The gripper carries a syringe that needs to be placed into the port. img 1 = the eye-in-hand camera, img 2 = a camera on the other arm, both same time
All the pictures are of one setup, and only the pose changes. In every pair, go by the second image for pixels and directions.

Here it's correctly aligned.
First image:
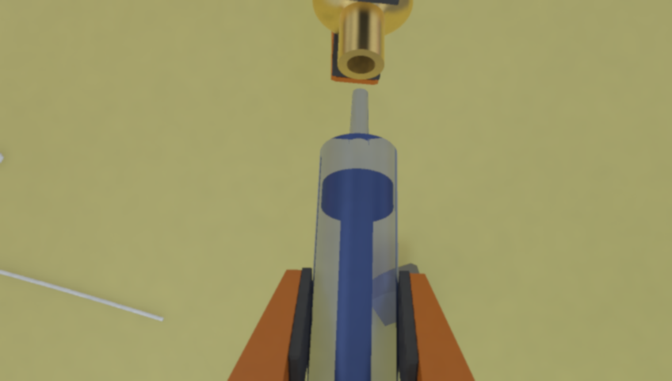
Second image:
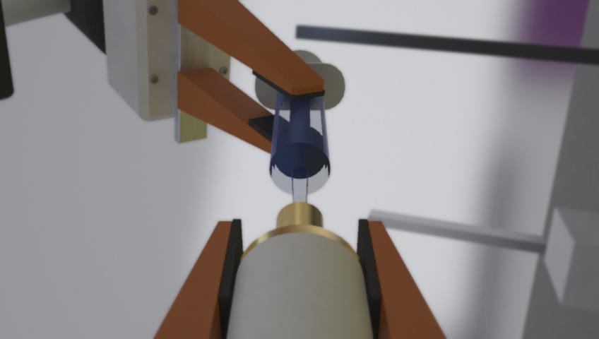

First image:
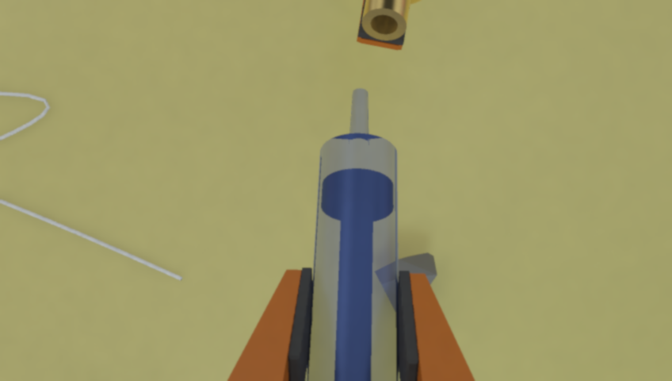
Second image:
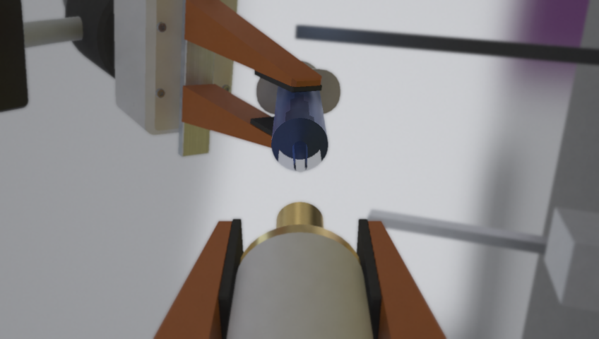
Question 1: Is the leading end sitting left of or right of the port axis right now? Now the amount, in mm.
right, 0.2 mm
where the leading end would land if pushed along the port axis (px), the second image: (300, 211)

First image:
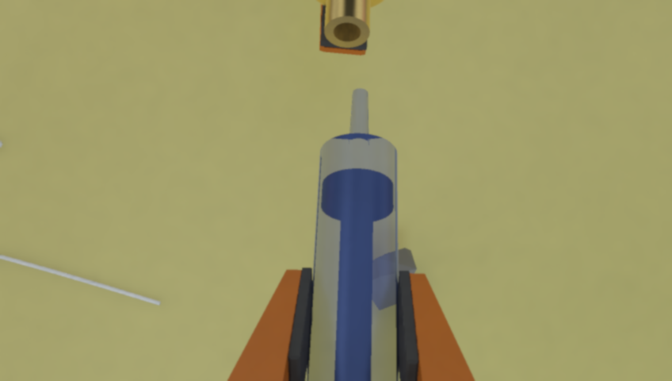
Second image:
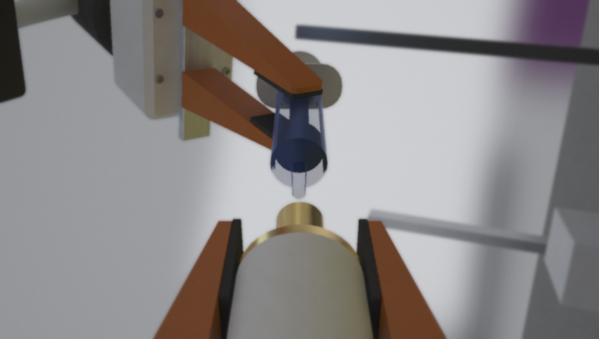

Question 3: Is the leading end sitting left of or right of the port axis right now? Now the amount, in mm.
left, 0.3 mm
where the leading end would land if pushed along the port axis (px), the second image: (298, 234)

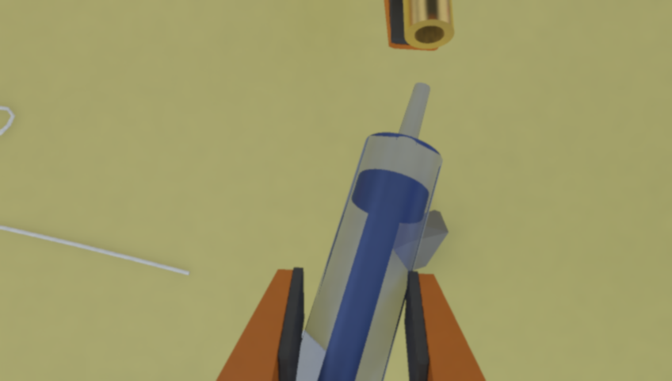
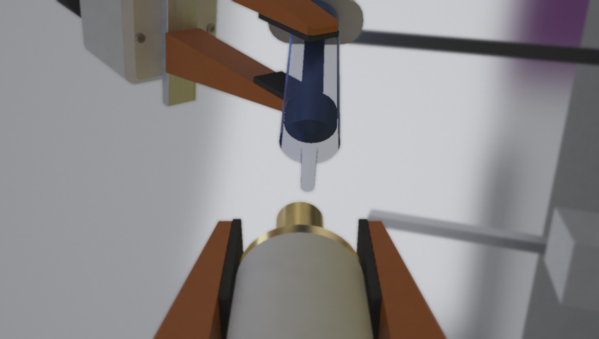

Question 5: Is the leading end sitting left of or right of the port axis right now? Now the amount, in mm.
right, 2.3 mm
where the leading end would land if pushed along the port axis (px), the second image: (308, 215)

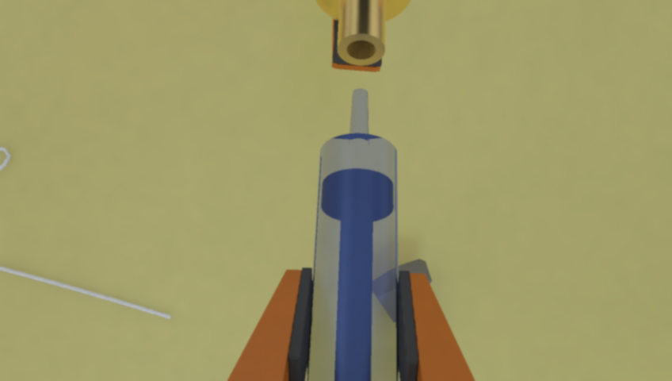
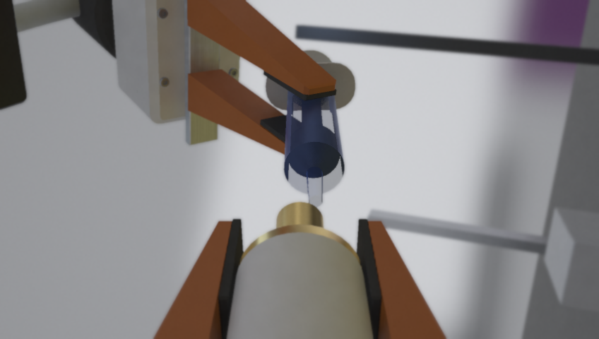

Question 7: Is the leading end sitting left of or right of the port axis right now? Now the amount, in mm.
right, 4.5 mm
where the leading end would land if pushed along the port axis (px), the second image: (316, 223)

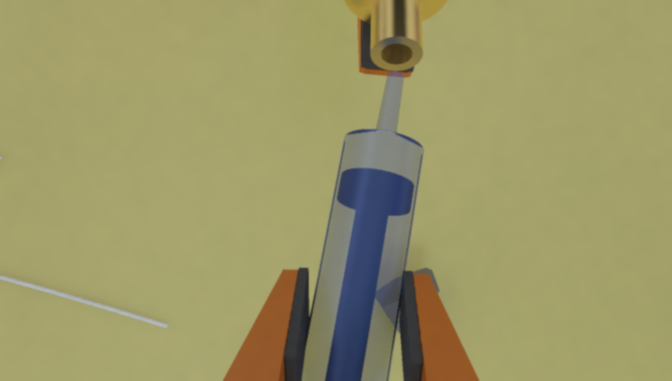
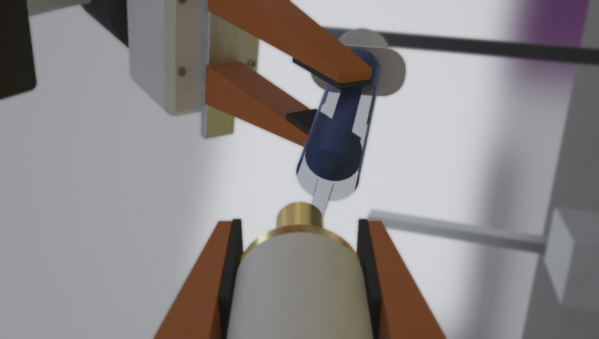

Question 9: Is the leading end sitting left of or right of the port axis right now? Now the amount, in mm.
right, 4.3 mm
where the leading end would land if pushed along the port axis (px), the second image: (315, 223)
